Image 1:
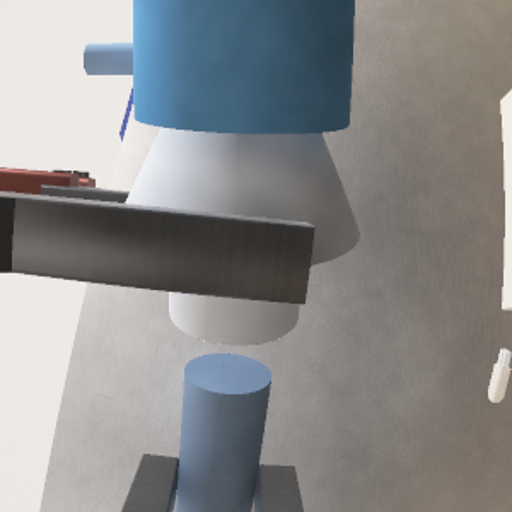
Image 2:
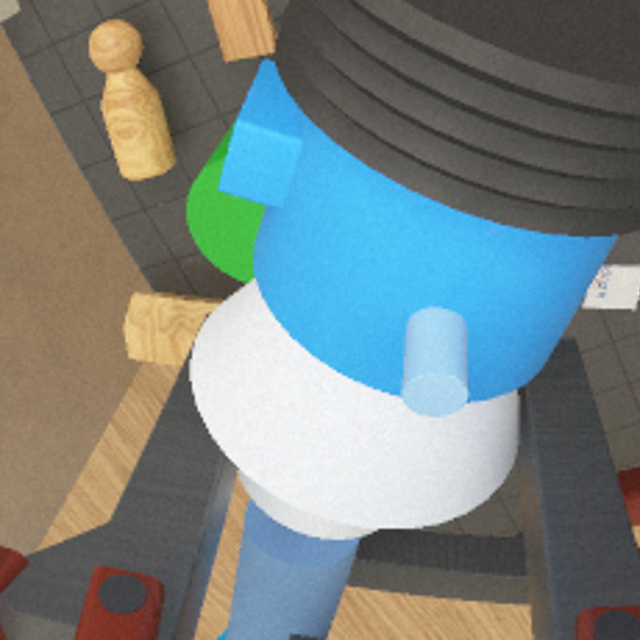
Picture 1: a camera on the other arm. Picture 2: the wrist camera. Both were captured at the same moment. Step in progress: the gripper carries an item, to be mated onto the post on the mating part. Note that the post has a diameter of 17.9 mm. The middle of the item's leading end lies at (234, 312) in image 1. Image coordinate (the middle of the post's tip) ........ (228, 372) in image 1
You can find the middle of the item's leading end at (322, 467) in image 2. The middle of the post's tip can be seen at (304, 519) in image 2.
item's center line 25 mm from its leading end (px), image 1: (239, 187)
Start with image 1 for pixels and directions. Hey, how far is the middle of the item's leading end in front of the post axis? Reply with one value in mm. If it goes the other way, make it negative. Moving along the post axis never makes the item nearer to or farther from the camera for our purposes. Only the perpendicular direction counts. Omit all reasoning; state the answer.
0.8
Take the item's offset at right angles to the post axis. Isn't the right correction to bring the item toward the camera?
No
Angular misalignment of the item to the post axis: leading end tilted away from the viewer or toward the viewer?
away
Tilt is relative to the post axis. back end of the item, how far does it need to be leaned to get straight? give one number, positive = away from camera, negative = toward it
+8°
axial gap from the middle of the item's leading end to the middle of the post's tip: 13.6 mm
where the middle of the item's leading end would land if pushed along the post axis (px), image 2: (310, 520)
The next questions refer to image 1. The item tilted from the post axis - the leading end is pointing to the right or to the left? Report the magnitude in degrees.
right, 2°
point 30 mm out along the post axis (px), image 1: (240, 229)
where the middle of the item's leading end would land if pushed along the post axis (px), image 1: (228, 374)
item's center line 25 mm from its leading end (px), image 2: (376, 355)
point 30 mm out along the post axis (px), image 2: (334, 390)
